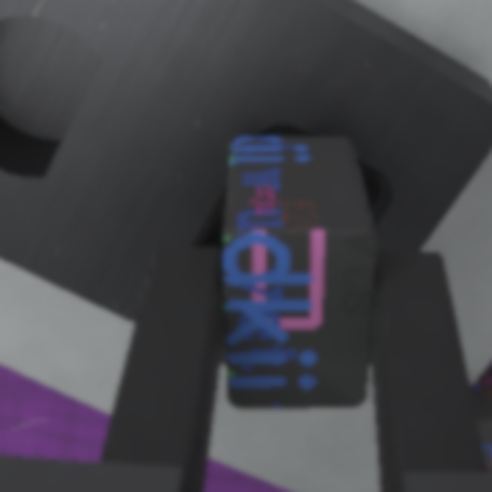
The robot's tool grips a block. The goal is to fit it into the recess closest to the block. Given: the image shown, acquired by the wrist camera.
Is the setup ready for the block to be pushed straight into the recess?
No. Twist the block 30 degrees clockwise, as seen from its rear end. Move the block 6.1 mm to the far side. Then guide it straight in.
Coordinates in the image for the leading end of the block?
(291, 216)
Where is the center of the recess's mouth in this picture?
(286, 230)
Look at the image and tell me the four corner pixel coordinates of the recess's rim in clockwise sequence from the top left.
(275, 126), (390, 188), (297, 322), (187, 269)
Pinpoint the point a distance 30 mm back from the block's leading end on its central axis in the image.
(297, 303)
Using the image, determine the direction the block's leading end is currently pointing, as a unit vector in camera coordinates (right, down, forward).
[0.02, -0.43, 0.90]
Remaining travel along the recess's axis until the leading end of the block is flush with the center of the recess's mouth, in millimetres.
6.5 mm
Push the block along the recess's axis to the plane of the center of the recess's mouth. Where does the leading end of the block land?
(290, 201)
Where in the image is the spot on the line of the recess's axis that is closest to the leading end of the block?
(287, 246)
